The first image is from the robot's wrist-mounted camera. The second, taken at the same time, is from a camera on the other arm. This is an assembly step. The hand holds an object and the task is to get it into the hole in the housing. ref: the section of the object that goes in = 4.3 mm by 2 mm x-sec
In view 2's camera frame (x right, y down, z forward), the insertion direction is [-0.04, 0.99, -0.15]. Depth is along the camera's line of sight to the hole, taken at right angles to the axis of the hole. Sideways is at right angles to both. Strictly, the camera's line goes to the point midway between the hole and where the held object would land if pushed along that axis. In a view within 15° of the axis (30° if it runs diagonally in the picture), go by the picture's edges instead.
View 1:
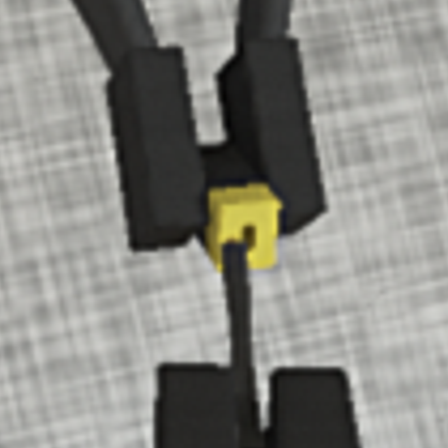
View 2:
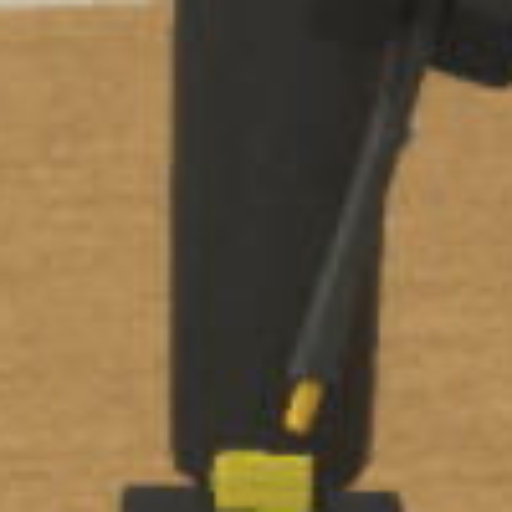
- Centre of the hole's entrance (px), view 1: (248, 237)
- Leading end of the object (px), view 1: (233, 248)
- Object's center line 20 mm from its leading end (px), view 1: (239, 317)
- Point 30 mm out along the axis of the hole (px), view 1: (318, 336)
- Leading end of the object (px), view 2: (296, 427)
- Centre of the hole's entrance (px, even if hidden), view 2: (261, 460)
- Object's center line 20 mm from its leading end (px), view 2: (351, 251)
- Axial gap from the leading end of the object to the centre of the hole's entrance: 3.6 mm
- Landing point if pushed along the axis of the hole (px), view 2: (296, 461)
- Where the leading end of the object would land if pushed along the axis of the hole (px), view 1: (226, 237)
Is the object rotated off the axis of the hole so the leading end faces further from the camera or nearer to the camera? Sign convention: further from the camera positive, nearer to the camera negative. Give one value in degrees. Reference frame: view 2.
-3
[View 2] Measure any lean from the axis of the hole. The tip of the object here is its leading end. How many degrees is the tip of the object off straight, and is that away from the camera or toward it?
3°, toward the camera
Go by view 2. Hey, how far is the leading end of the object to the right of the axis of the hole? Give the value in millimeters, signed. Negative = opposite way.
3.6
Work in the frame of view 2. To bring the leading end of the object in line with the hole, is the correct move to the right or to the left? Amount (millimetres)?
3.6 mm left
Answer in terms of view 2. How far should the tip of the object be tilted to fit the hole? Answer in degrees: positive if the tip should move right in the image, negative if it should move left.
+16°
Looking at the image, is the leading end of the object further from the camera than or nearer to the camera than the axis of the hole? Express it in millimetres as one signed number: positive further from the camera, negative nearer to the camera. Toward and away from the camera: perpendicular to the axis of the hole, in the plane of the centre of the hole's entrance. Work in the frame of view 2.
-0.1
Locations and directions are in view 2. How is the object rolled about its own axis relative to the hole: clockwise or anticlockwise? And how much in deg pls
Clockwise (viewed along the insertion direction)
Can't tell exactly from this view: somewhere between 12° clockwise and 28° anticlockwise. A closer look or another angle would help.
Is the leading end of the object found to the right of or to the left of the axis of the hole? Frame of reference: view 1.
Left
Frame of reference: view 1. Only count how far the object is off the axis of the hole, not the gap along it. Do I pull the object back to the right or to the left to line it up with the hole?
right
